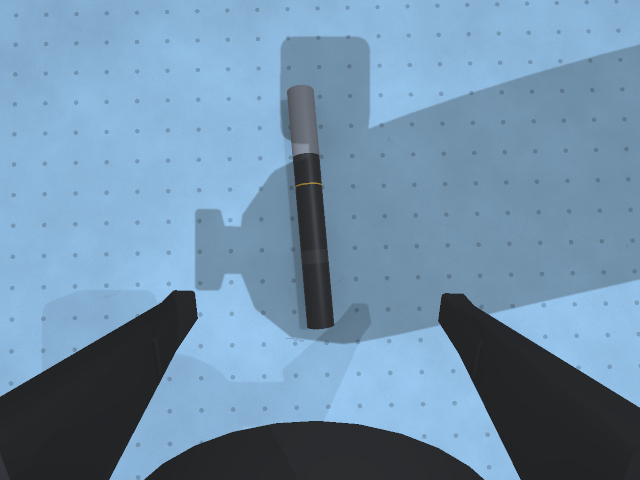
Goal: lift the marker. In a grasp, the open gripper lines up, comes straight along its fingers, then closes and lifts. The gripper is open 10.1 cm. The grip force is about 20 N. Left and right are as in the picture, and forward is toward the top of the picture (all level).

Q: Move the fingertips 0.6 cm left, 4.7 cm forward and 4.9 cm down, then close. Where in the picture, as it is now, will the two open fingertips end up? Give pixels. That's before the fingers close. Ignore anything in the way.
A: (218, 209) and (395, 211)

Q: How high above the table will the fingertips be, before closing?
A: 1.5 cm

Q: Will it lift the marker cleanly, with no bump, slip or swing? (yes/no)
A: no

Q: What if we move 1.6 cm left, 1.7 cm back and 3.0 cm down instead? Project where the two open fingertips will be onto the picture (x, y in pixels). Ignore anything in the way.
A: (186, 330) and (386, 332)

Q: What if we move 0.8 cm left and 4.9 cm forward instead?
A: (179, 189) and (418, 191)
